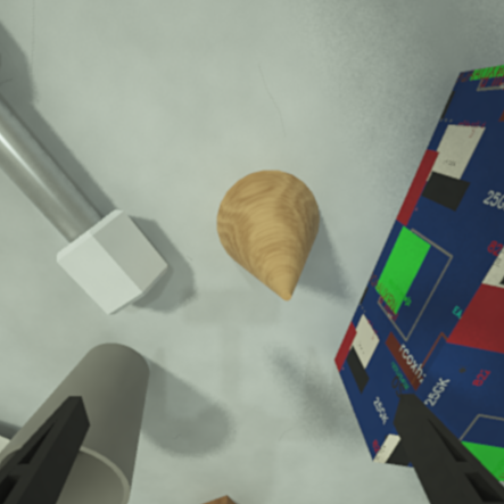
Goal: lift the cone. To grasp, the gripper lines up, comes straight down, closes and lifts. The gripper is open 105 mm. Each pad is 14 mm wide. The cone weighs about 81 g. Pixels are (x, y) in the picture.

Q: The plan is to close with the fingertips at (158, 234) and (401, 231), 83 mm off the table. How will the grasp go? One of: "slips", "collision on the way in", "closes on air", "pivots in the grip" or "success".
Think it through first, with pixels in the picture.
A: Way in: clear.
Between the pads: nothing. They close 5 mm to the side of it.
Answer: closes on air
